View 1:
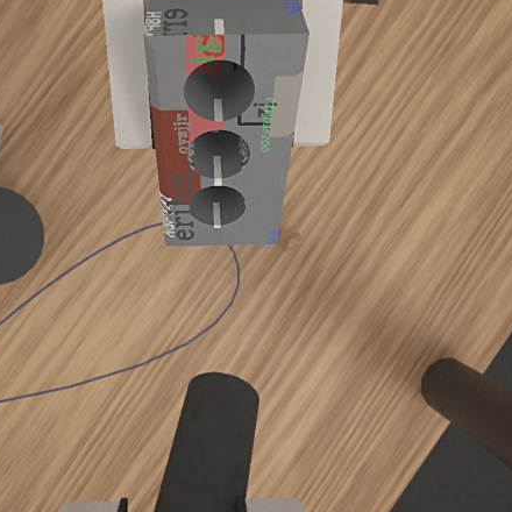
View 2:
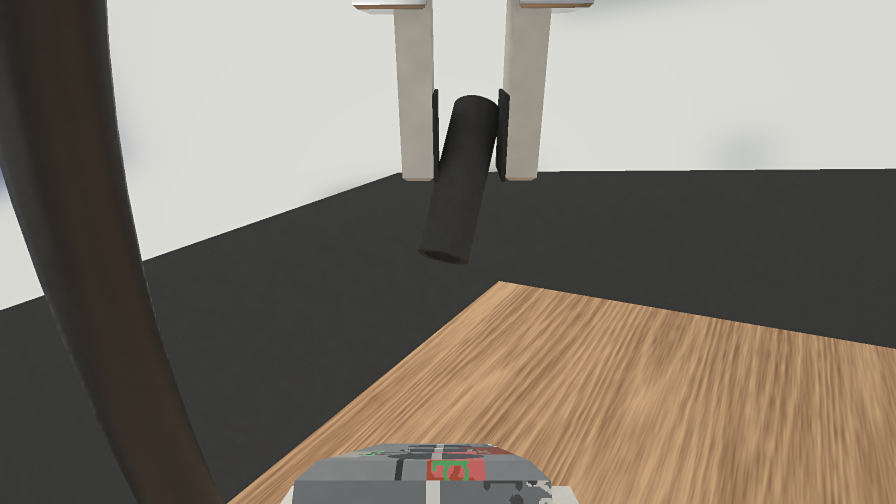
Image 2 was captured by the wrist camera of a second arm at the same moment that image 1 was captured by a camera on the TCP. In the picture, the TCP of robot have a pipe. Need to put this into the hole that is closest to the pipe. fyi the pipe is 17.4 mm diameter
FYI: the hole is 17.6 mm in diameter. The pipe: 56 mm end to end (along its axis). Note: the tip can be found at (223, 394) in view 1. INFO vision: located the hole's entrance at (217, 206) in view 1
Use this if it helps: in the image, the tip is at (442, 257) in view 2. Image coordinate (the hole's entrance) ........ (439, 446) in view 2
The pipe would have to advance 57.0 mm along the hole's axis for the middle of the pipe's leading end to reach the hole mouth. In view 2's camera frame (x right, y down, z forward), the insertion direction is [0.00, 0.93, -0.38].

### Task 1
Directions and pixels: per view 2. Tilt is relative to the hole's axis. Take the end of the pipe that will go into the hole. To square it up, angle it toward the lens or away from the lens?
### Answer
Toward the lens

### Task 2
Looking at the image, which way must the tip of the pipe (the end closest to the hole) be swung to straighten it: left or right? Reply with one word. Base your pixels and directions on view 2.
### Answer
right

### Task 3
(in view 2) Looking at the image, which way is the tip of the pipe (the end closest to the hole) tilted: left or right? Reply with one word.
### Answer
left

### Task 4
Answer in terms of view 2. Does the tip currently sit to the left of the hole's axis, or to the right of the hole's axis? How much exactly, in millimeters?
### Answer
Right, 0.5 mm

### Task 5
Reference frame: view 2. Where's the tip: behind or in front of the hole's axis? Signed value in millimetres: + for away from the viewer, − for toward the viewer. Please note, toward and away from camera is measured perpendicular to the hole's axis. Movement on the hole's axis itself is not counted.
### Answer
+5.7

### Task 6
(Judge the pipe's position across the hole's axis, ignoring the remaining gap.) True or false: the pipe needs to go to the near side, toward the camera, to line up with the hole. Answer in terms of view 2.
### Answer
True

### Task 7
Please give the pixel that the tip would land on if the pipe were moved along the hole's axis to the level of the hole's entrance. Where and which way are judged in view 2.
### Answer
(441, 445)

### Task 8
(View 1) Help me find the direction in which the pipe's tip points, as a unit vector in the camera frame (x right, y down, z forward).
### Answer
[0.20, -0.60, 0.78]

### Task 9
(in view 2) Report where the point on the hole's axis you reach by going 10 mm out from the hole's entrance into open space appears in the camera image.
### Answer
(440, 406)

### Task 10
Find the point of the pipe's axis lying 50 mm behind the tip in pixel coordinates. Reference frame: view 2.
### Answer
(474, 123)

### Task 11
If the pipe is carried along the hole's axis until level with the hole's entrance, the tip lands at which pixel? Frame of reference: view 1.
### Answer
(215, 218)

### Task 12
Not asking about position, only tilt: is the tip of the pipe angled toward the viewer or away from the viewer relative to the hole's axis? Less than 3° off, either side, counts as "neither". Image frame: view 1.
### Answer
Away

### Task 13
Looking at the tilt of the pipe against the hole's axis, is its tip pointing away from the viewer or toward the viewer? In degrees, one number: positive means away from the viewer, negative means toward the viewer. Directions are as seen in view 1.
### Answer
+11
